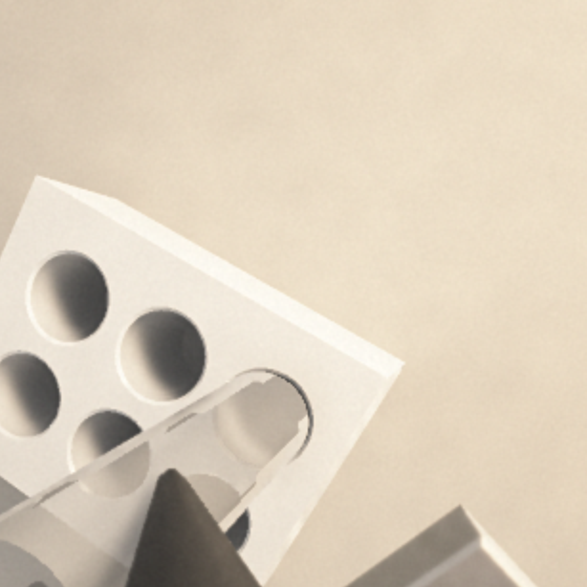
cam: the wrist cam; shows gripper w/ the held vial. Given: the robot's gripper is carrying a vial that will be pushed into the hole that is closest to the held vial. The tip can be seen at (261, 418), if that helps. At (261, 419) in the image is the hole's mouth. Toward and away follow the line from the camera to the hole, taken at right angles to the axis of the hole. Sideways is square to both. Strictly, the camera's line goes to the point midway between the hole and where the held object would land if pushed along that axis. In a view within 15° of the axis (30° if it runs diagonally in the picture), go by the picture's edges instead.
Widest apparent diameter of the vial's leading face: 87 px
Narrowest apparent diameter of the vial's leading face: 81 px
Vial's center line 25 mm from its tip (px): (235, 439)
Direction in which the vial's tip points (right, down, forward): [0.41, -0.22, 0.89]
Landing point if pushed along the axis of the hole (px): (267, 415)
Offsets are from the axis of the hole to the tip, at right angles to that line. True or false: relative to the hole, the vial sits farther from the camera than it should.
False
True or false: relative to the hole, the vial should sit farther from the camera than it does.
True
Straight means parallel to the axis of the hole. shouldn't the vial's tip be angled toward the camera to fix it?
no
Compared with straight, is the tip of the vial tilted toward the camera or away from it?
The tip is tilted 4° toward the camera.
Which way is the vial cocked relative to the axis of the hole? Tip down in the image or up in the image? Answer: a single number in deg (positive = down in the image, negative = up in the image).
-4
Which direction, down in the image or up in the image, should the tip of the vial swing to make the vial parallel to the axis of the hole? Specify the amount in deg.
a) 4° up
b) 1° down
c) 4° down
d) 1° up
c
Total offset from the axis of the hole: 2.3 mm
